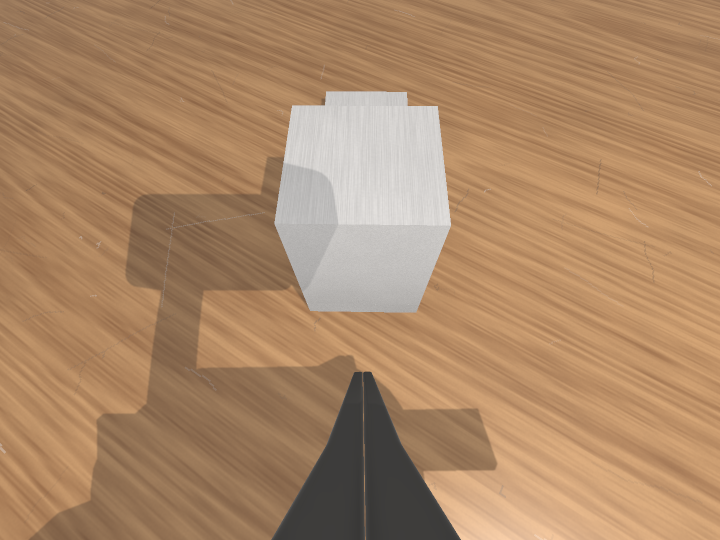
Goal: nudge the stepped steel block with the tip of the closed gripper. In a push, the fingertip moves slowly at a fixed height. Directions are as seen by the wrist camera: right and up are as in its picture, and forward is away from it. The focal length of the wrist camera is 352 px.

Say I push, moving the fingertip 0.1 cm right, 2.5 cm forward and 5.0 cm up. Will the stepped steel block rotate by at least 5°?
No

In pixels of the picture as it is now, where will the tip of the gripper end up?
(364, 242)

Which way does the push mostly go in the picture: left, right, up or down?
up

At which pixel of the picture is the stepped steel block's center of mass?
(364, 205)
